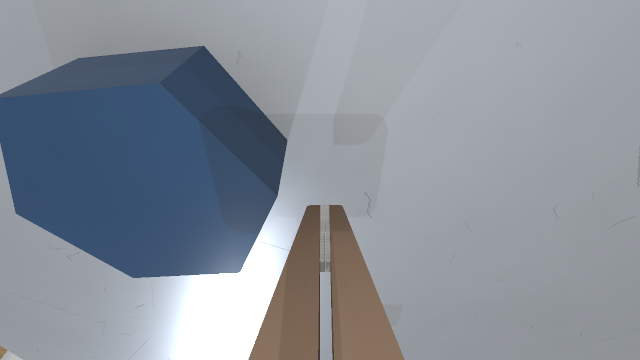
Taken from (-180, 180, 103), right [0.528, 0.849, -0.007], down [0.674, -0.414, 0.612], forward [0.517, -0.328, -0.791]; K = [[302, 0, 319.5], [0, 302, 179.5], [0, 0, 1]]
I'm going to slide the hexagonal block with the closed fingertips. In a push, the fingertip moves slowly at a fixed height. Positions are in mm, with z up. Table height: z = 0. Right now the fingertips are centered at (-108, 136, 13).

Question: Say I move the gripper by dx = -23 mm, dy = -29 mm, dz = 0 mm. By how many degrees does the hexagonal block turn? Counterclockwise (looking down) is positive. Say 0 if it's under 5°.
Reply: -10

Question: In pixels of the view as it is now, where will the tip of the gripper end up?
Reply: (232, 201)

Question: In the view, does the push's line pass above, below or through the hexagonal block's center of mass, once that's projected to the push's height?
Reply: Below it

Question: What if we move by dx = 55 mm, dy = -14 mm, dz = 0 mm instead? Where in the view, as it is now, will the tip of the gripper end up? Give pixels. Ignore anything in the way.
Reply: (356, 286)

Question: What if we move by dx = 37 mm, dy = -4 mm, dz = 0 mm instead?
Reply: (357, 261)
